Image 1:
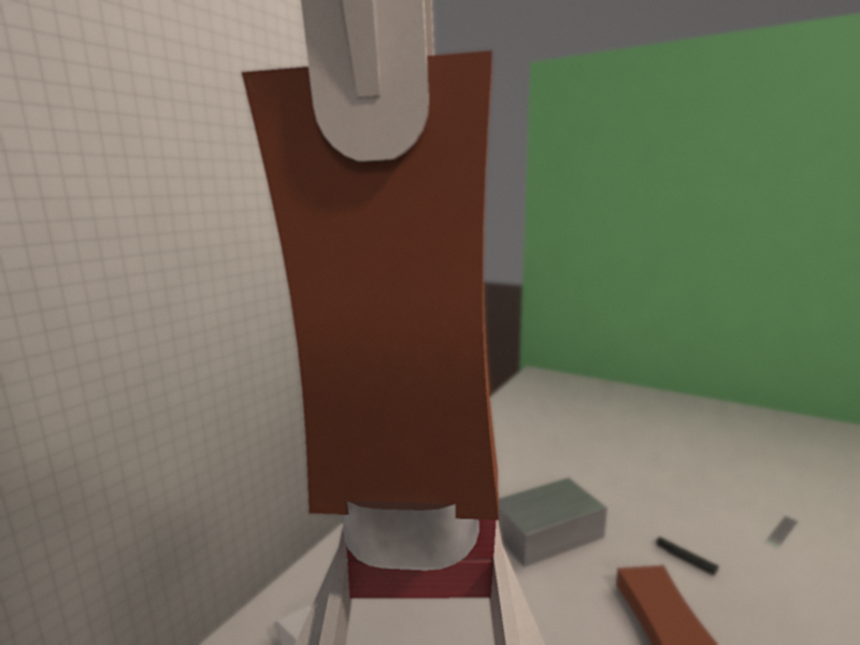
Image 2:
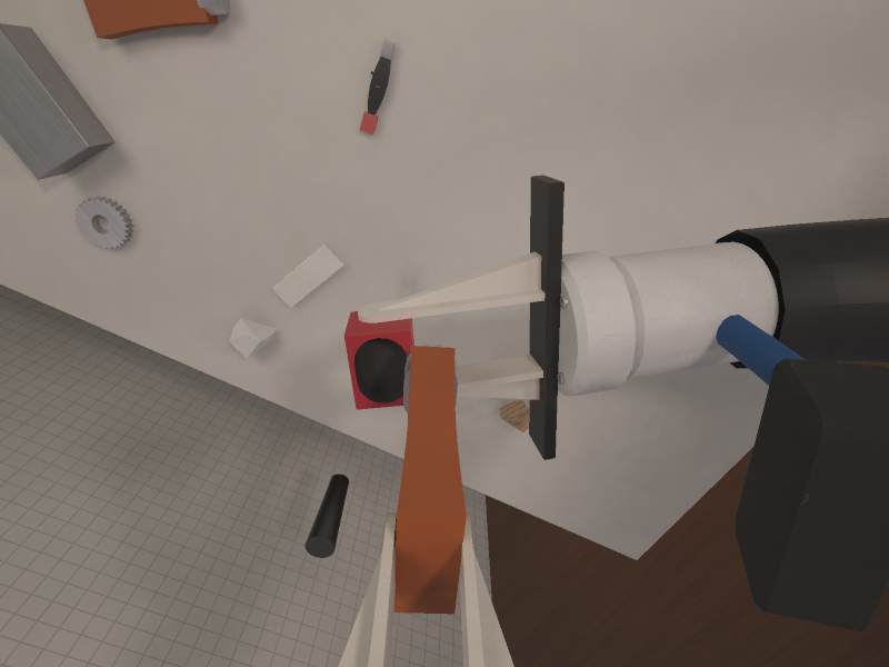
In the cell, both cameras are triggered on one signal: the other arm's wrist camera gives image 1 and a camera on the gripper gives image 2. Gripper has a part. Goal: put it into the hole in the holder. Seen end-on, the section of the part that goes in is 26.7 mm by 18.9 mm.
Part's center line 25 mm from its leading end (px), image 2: (429, 413)
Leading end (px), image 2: (430, 373)
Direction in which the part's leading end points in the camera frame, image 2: [-0.02, -0.47, 0.88]
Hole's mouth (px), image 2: (382, 371)
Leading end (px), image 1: (411, 534)
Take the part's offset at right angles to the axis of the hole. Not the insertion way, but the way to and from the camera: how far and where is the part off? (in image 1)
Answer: 17.9 mm too close to the camera
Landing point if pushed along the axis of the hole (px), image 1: (411, 538)
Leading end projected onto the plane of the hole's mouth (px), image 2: (430, 371)
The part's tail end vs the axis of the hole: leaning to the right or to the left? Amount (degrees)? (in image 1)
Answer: 3 degrees left
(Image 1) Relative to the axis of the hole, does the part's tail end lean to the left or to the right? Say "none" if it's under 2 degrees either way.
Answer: Left
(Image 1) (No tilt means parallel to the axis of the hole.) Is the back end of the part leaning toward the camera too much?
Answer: No
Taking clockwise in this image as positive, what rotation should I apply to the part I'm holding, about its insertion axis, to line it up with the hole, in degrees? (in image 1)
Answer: -7°
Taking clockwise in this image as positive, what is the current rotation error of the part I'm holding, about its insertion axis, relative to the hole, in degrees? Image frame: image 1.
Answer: +7°
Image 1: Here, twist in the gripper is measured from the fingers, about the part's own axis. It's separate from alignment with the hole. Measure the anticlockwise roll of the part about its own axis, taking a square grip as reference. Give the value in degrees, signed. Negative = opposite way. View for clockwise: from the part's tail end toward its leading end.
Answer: -3
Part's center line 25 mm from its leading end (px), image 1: (402, 422)
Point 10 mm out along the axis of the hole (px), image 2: (380, 385)
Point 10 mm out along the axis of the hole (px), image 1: (421, 444)
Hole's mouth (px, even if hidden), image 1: (420, 480)
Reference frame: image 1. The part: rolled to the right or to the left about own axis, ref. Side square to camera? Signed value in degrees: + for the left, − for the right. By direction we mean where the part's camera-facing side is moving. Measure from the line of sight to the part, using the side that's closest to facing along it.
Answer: 12
